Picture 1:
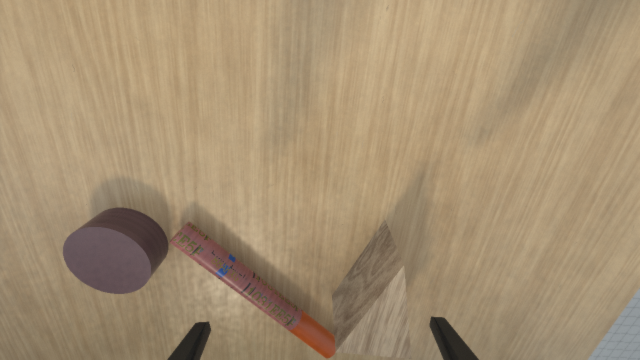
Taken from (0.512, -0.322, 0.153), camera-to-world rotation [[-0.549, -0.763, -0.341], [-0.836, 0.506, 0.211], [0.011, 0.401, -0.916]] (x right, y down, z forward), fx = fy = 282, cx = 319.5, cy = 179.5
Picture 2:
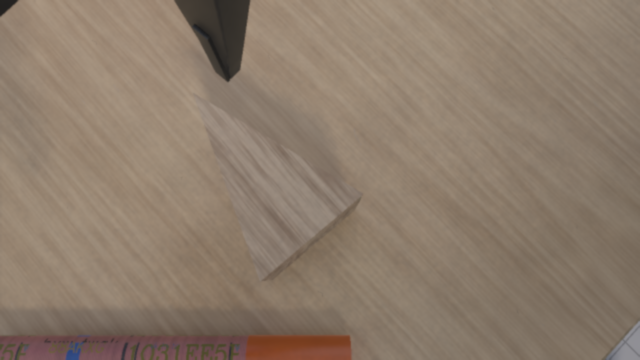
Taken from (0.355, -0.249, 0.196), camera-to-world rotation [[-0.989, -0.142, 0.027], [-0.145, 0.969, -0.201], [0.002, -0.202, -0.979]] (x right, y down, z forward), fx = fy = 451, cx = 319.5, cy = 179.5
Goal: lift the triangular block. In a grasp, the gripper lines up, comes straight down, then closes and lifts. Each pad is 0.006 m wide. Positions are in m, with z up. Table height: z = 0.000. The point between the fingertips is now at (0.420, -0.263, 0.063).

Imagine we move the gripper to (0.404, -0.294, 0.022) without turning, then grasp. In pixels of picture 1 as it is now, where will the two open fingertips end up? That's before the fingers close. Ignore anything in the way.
(295, 257) and (464, 253)

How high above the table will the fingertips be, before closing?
0.022 m

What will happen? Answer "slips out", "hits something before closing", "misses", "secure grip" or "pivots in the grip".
secure grip

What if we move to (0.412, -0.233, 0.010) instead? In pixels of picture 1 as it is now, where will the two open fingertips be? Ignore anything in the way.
(212, 279) and (363, 276)
